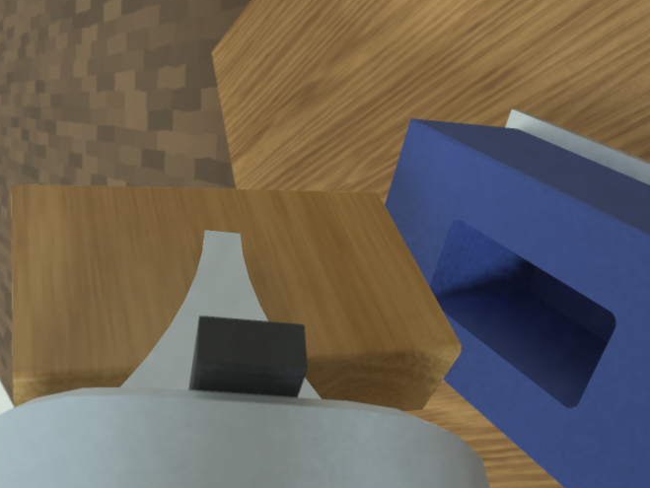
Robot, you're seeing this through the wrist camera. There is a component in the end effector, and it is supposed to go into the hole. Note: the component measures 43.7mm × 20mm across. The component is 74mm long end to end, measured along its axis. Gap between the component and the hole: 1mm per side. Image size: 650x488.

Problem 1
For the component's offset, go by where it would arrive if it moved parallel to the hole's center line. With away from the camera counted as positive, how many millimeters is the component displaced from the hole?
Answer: 7 mm

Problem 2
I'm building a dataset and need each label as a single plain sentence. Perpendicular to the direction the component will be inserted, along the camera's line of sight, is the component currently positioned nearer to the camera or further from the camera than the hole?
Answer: It is positioned further from the camera.

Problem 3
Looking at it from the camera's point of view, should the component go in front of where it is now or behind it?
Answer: front

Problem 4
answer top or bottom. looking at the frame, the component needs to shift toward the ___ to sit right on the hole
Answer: bottom

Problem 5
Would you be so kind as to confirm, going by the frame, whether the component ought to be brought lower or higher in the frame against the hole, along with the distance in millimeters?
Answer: Lower, 4 mm

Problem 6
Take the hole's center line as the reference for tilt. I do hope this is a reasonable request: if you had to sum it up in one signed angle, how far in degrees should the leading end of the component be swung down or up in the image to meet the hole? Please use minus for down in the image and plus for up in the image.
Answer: +2°

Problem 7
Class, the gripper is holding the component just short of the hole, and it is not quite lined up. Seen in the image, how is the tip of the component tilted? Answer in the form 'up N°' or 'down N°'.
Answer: down 2°

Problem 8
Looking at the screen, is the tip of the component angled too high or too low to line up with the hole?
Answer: Too low

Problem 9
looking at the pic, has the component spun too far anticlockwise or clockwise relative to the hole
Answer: clockwise

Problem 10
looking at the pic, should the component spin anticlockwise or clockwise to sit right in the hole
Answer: anticlockwise

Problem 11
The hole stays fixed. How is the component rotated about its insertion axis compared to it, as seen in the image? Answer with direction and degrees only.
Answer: clockwise 17 degrees

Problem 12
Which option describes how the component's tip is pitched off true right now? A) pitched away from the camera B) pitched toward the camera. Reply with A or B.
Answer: B

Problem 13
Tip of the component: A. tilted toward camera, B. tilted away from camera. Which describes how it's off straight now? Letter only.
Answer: A

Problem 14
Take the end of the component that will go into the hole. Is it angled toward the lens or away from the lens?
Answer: Toward the lens
